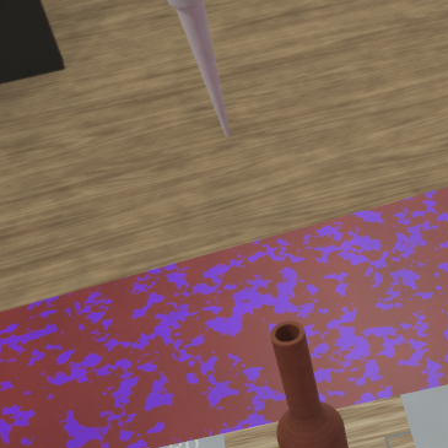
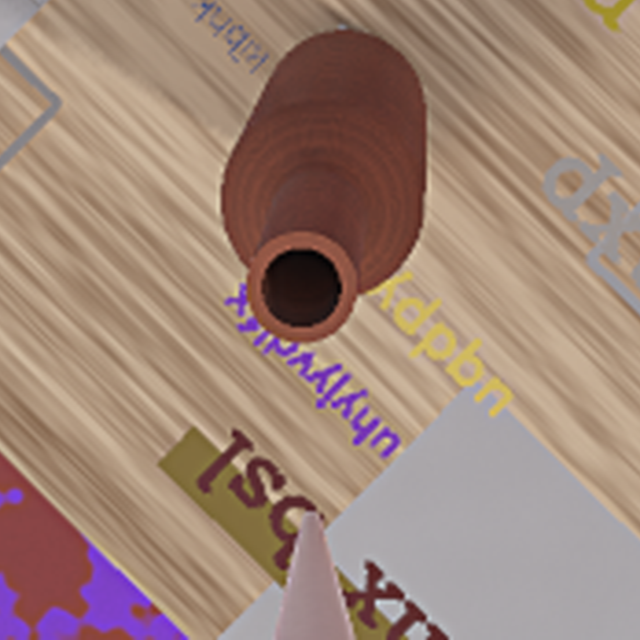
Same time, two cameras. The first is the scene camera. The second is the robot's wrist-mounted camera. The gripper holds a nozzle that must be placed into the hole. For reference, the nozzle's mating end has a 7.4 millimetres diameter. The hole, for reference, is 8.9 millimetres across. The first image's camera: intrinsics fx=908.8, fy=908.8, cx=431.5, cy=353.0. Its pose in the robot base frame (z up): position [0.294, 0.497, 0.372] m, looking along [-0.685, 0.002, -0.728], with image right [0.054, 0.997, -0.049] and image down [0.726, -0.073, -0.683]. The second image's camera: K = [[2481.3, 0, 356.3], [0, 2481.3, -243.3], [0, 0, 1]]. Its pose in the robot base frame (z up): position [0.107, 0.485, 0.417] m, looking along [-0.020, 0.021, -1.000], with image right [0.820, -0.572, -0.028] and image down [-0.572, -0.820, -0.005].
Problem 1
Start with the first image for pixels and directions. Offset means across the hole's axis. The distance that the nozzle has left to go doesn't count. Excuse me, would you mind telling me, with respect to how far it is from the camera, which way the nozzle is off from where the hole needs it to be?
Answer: Too near the camera
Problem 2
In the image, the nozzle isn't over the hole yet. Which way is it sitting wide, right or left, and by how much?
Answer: Left, 3.6 mm
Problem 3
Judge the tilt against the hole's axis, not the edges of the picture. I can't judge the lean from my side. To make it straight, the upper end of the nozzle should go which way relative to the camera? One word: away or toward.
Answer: away
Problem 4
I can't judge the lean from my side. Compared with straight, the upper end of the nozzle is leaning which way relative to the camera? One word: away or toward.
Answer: toward
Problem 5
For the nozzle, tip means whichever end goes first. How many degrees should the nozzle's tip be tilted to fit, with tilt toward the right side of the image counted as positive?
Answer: -2°
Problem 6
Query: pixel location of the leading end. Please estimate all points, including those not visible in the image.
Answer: (227, 134)
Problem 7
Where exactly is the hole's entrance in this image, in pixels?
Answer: (287, 333)
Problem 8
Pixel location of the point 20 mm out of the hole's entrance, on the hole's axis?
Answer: (277, 292)
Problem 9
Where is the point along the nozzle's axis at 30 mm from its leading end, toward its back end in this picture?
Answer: (199, 39)
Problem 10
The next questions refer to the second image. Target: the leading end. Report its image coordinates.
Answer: (311, 520)
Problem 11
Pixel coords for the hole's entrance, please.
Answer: (301, 287)
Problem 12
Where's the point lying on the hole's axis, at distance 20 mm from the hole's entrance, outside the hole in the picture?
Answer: (291, 328)
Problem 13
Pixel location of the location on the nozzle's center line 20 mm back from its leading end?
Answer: (313, 607)
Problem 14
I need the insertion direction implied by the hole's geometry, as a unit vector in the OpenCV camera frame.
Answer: [0.03, 0.01, 1.00]
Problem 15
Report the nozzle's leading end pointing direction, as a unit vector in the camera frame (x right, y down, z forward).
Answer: [-0.02, 0.01, 1.00]
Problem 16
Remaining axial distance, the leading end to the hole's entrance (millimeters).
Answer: 86.0 mm
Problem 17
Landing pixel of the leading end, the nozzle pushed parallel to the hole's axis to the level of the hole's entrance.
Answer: (347, 285)
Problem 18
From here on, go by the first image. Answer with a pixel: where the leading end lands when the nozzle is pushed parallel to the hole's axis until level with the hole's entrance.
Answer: (279, 342)
